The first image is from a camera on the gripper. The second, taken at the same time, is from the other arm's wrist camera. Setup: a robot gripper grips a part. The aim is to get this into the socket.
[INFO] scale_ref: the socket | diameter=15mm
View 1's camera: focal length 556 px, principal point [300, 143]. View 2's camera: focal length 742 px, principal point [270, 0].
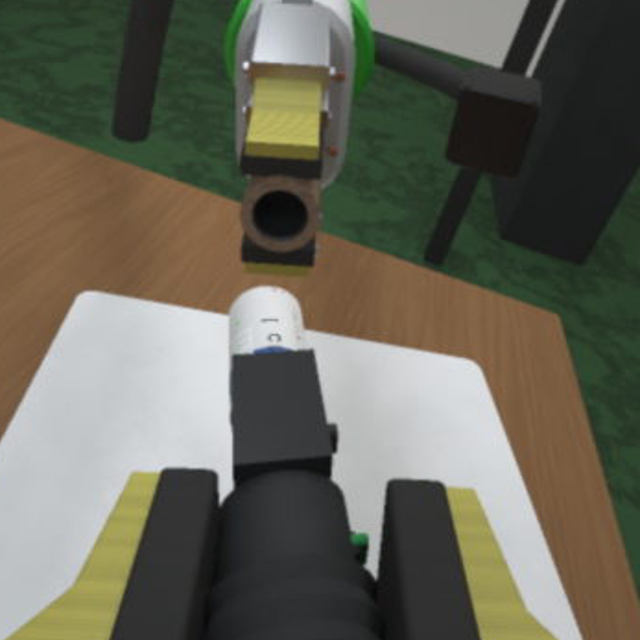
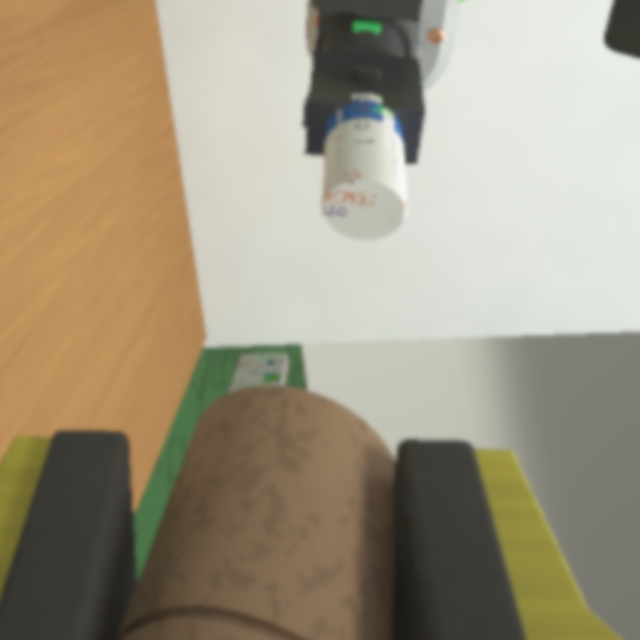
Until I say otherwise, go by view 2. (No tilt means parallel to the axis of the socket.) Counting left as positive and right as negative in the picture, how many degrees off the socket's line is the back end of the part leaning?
7.8°
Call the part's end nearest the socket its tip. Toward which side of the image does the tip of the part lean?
Right
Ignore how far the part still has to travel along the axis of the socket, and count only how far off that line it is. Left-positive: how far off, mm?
-2.6 mm
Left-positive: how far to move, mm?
2.6 mm
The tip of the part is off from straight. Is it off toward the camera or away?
away
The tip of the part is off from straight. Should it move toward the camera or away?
toward
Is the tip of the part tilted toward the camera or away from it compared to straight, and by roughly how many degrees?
Away from the camera, 8.6°
